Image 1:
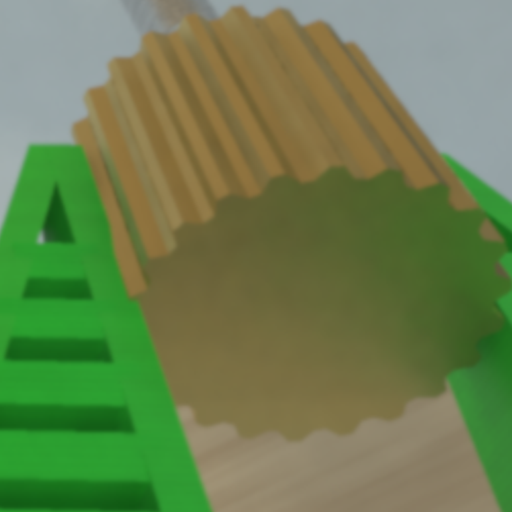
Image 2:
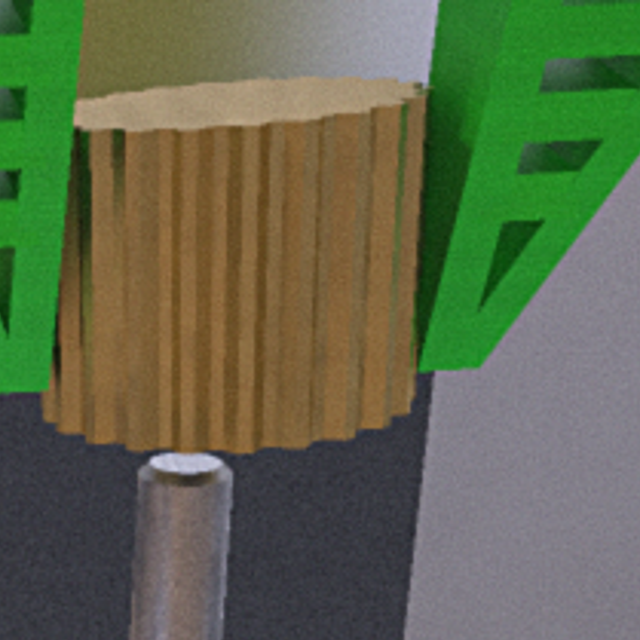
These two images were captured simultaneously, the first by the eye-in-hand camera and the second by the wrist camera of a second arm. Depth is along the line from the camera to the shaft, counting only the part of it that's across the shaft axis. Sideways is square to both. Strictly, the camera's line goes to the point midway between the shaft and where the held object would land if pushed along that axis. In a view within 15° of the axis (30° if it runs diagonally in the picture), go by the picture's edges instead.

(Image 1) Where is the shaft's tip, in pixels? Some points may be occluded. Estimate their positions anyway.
(198, 56)

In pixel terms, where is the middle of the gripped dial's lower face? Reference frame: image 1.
(224, 136)

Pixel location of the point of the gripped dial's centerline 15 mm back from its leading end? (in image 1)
(291, 267)

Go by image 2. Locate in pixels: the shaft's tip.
(185, 462)

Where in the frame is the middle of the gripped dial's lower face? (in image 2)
(222, 402)

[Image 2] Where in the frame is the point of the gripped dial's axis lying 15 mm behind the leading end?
(226, 173)

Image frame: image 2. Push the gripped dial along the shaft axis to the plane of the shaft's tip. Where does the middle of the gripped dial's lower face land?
(217, 478)

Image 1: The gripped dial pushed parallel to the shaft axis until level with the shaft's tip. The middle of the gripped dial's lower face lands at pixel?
(202, 98)

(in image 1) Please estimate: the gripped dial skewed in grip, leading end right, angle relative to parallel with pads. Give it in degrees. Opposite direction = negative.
+3

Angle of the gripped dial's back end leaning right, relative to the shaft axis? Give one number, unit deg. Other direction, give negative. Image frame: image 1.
-2

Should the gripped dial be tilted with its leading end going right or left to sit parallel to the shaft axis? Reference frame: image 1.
Left

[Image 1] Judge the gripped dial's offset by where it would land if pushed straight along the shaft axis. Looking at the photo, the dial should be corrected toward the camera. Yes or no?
Yes

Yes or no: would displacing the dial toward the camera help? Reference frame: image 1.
Yes
